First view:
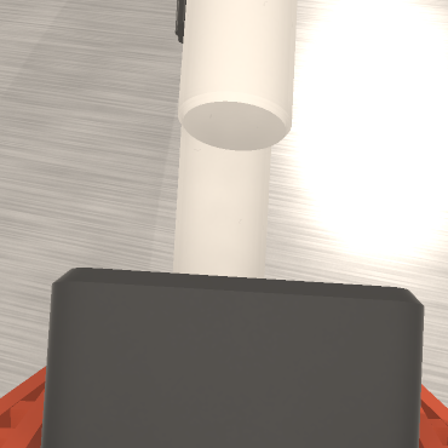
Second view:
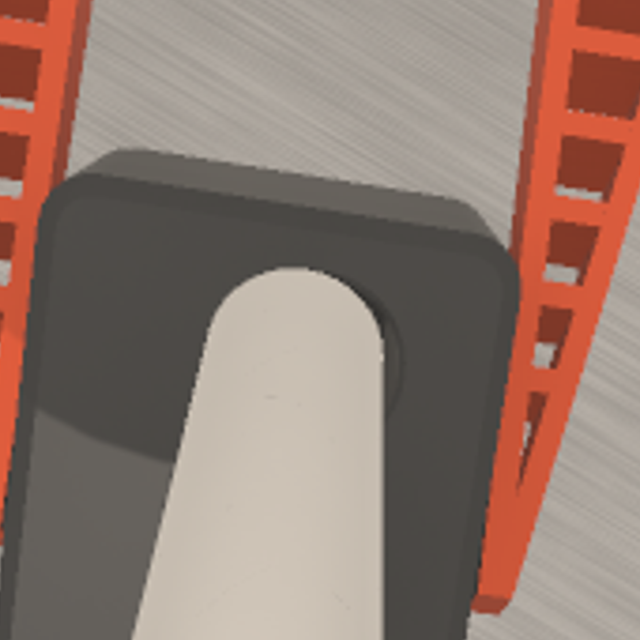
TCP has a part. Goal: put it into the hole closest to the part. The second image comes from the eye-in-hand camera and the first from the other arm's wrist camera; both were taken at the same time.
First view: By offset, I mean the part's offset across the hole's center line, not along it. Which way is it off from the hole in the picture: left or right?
Right

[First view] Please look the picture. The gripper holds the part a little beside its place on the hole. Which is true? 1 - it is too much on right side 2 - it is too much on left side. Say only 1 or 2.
1

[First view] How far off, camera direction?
4.1 mm too close to the camera.

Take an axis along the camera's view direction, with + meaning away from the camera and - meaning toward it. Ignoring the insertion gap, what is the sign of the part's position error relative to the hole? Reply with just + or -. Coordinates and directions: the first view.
-

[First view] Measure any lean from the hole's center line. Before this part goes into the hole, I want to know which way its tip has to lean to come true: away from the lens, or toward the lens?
Away from the lens
